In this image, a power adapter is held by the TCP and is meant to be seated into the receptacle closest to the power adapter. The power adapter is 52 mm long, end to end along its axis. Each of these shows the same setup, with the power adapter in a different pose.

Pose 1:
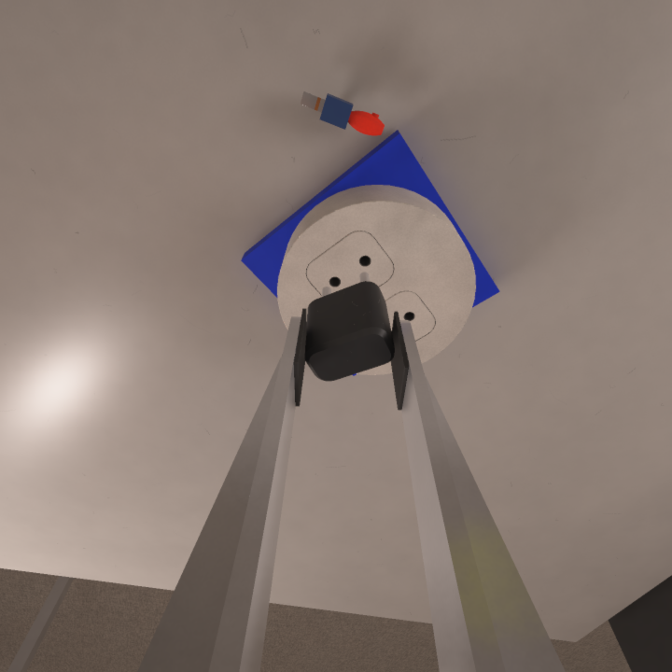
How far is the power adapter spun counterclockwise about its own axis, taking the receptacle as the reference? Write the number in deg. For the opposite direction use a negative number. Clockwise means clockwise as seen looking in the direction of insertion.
-14.2
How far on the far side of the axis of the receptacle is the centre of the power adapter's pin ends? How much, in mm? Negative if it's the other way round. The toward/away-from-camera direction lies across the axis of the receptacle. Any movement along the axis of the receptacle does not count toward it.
-2.7
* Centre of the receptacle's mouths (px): (349, 271)
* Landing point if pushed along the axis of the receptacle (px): (345, 266)

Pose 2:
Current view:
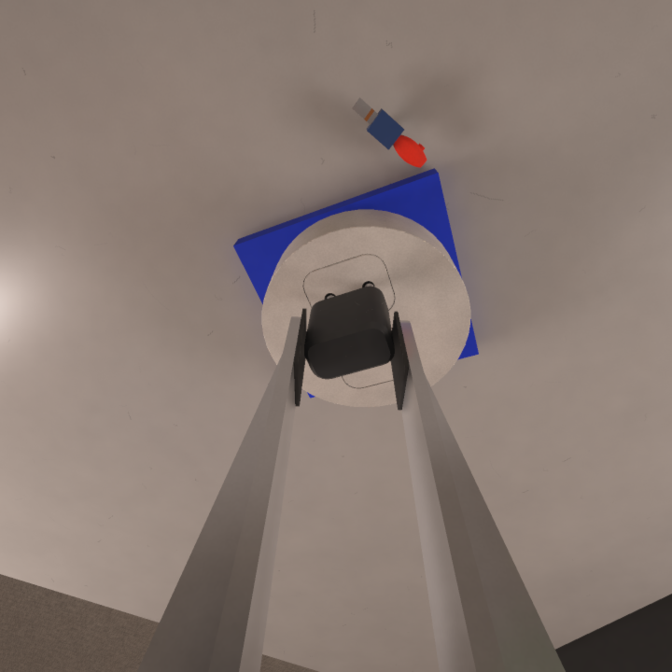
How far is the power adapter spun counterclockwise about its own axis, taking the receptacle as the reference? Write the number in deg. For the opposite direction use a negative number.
0.0
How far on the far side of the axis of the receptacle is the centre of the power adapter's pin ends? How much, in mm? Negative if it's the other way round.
0.0
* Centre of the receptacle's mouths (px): (349, 292)
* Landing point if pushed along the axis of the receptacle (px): (350, 292)

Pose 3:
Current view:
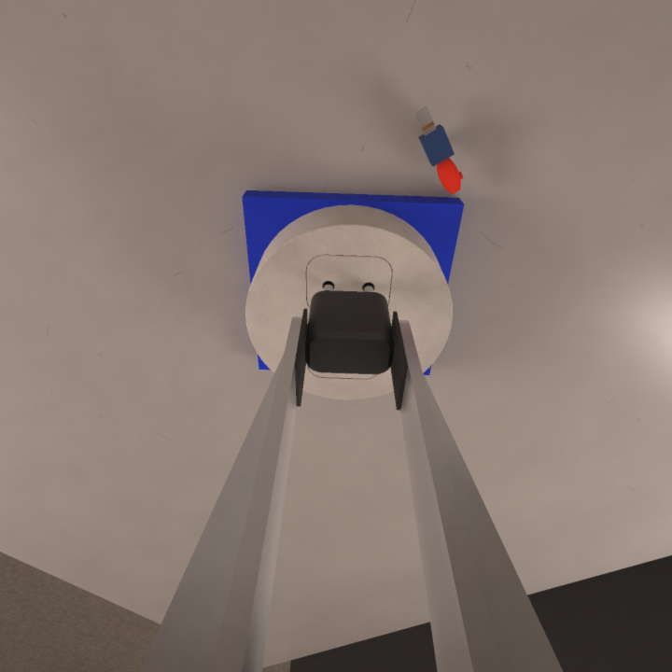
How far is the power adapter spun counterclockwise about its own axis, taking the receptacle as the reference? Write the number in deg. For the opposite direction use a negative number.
0.0
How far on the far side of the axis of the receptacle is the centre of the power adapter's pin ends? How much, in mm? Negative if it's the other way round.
0.0
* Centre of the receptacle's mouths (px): (348, 287)
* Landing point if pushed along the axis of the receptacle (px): (348, 287)

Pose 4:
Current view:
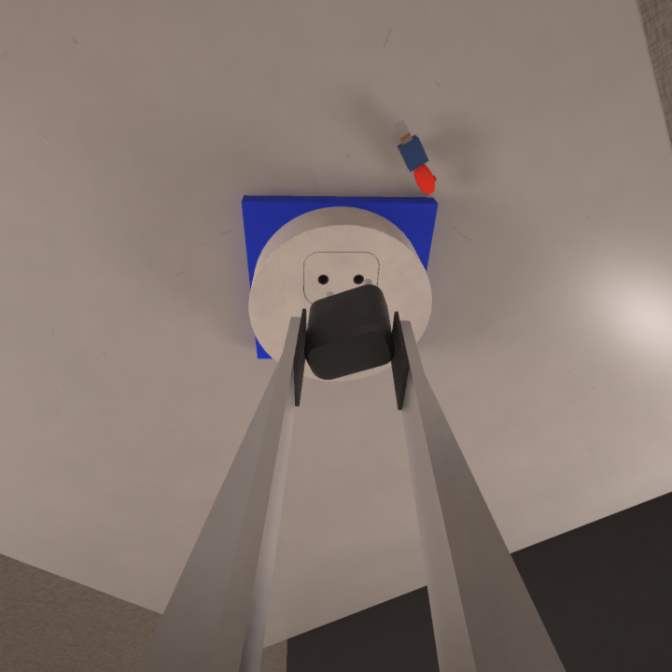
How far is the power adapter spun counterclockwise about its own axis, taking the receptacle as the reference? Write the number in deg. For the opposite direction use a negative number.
22.4
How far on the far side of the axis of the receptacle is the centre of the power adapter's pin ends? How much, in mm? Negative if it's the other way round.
-9.0
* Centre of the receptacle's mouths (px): (341, 279)
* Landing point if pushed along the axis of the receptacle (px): (344, 263)

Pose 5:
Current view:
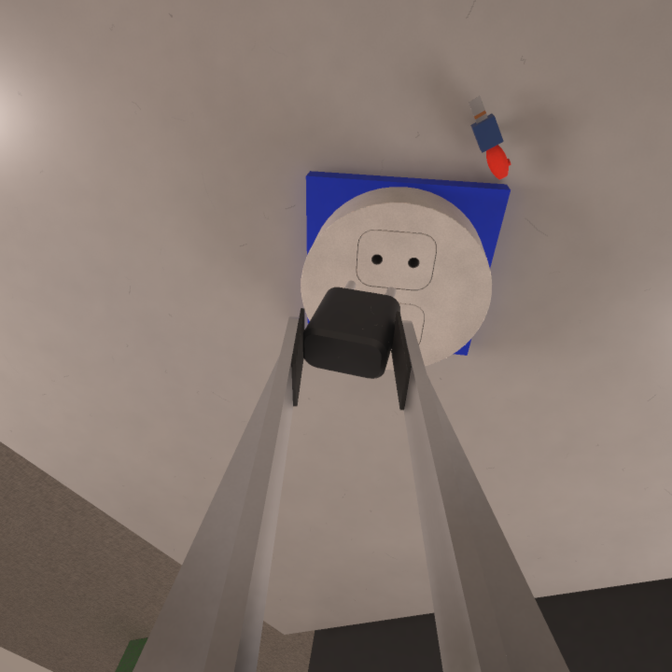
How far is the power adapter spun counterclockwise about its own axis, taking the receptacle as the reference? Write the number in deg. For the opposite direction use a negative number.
0.0
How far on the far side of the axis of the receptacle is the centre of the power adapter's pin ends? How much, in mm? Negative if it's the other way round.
0.9
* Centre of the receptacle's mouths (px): (395, 261)
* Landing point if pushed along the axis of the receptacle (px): (376, 260)
